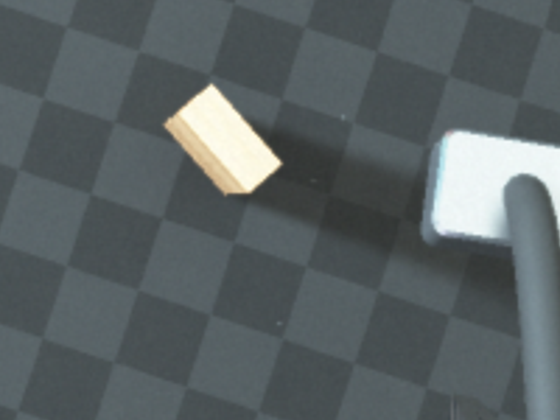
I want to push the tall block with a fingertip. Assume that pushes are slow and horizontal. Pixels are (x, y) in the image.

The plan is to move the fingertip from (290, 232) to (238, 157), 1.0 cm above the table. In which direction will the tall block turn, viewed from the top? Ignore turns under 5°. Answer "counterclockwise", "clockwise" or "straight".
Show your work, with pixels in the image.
In the image, it goes mostly up.
The center of mass is at (218, 142). Projected to the push's height, it's at (210, 146).
The push's line passes right of the center of mass.
Pushing up, right of the center of mass, turns it counterclockwise.
Answer: counterclockwise
